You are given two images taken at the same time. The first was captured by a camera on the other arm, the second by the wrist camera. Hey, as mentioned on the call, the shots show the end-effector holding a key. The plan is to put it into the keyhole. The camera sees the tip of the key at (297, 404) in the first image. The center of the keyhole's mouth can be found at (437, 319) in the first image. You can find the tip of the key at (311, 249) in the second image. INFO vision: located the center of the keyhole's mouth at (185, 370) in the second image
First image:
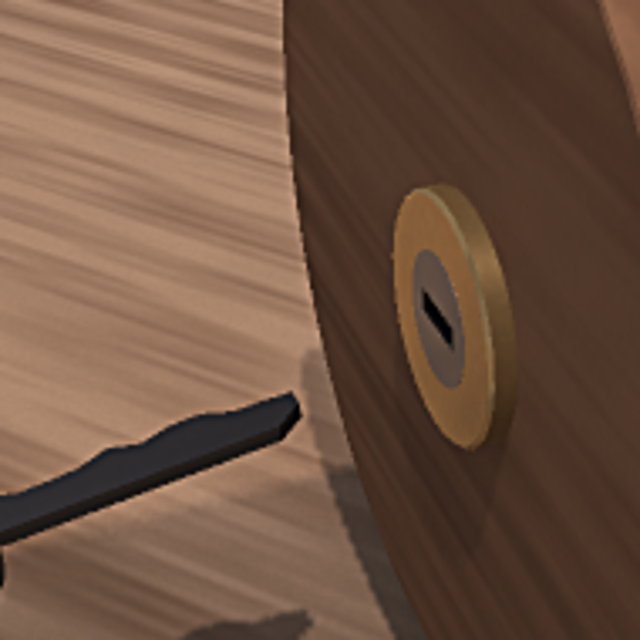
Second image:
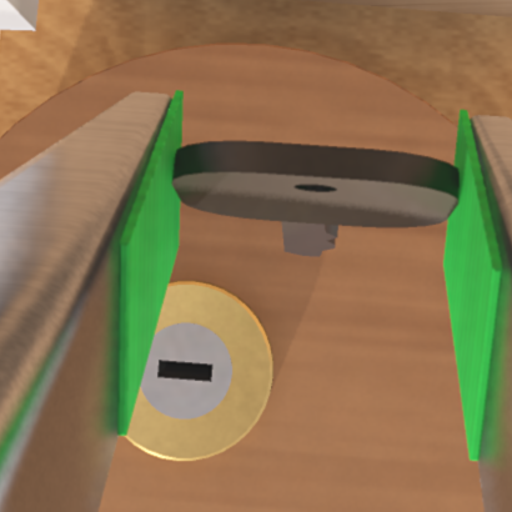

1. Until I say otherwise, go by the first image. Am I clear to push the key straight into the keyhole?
Not yet. Swing the key's back end 9 degrees toward the top of the picture and 6 degrees nearer to the camera, pivoting on its tip. Move the key 5 mm toward the top of the picture and 24 mm nearer to the camera. Then slide it straight in.

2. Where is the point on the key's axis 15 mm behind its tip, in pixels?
(158, 456)

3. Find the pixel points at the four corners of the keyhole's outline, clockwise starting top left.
(423, 287), (453, 329), (453, 352), (422, 308)

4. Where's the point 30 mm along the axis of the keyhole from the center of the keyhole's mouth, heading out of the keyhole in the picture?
(116, 384)

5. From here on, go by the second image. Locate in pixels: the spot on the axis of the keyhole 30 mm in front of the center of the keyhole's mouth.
(159, 409)

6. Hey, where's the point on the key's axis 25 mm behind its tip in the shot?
(313, 220)

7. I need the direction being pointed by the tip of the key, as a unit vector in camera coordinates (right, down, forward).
[-0.01, 0.30, 0.96]

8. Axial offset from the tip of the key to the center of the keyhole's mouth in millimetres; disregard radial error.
9 mm

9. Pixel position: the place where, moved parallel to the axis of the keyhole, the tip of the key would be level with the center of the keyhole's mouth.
(311, 246)

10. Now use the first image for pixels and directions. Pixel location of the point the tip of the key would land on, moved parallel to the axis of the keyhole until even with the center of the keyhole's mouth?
(377, 387)
